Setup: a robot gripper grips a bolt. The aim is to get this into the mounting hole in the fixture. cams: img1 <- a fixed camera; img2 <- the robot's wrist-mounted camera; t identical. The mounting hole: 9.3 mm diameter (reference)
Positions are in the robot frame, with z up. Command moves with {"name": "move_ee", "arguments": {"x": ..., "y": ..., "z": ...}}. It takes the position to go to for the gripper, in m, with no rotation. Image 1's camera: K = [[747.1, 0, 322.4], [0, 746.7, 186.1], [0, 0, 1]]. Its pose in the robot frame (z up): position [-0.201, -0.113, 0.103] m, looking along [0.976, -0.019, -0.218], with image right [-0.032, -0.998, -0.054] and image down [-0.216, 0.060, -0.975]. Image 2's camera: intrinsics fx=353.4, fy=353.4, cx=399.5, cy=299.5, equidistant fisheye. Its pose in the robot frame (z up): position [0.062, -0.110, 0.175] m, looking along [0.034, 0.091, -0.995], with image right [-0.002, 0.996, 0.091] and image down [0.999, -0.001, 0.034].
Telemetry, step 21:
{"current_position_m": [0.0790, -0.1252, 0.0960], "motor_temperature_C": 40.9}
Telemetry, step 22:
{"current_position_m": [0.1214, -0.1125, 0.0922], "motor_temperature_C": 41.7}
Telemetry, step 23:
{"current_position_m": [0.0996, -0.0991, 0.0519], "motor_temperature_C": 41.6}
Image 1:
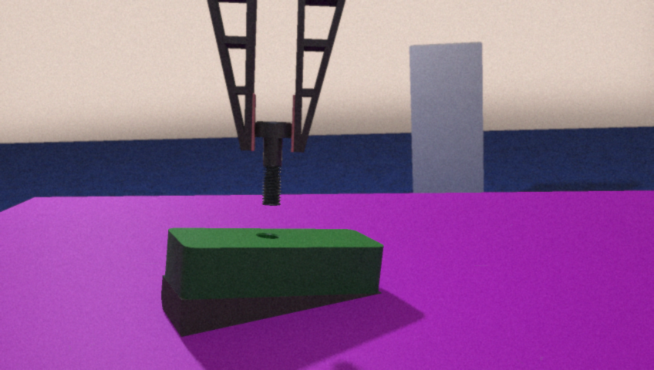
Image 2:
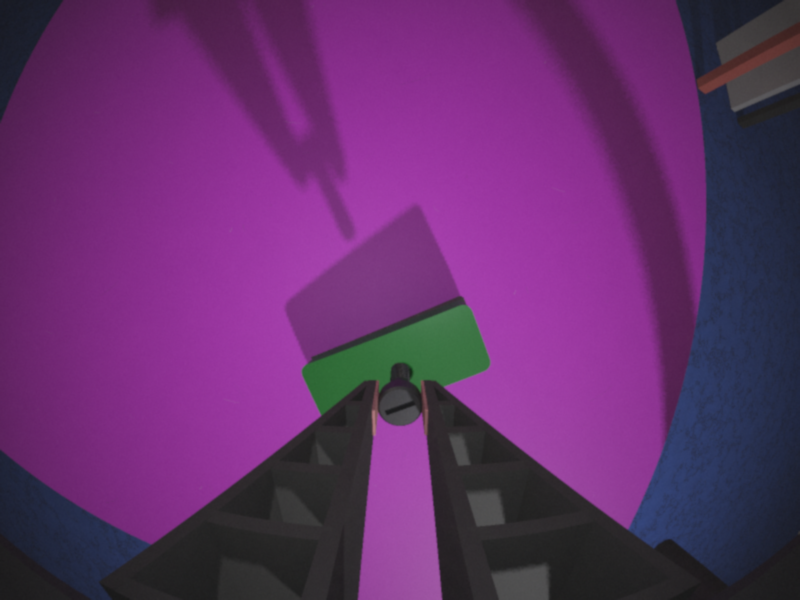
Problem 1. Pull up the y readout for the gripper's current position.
-0.0991

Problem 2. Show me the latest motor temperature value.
41.6 C

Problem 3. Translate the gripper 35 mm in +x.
{"name": "move_ee", "arguments": {"x": 0.1346, "y": -0.0991, "z": 0.0519}}

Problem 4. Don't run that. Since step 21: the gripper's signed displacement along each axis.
[0.0206, 0.0261, -0.0441]
